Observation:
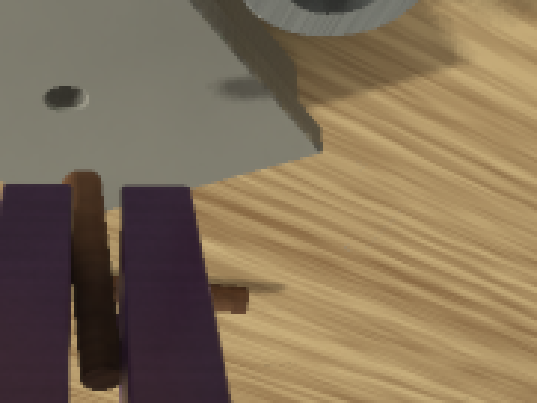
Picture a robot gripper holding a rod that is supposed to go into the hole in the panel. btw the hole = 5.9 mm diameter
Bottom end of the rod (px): (82, 181)
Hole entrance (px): (66, 99)
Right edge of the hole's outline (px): (86, 99)
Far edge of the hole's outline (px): (66, 109)
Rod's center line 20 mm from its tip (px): (94, 303)
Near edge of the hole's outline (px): (66, 88)
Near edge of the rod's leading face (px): (82, 169)
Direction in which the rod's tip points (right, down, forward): [-0.08, -0.74, 0.67]
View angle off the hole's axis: 57°
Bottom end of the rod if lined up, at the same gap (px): (64, 181)
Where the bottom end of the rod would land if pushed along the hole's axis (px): (82, 99)
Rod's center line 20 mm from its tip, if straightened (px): (80, 312)

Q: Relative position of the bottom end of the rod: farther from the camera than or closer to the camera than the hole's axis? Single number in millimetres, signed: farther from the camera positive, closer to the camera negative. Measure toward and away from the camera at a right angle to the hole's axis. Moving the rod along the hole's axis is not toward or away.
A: -0.1

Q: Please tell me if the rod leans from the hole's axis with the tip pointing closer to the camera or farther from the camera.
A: Farther

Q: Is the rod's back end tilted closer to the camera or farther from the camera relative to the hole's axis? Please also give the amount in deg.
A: 7° closer

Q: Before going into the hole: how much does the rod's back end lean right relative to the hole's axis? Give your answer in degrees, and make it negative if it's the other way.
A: +5

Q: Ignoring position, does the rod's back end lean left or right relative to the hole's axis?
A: Right

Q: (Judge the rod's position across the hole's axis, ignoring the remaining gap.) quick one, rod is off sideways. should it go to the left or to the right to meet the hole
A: to the left

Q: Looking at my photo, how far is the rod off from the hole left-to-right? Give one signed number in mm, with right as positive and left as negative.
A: +2.4 mm
